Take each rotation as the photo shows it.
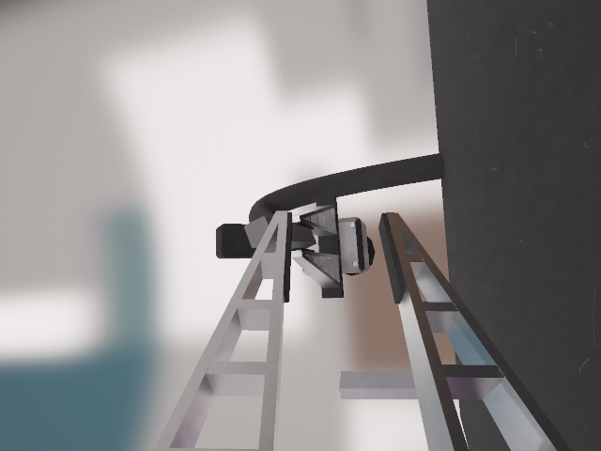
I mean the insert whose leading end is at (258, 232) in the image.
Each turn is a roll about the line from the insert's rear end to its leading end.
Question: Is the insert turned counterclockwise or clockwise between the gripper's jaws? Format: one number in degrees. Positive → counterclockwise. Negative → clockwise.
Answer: 19
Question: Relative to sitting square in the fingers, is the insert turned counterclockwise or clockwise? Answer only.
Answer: counterclockwise
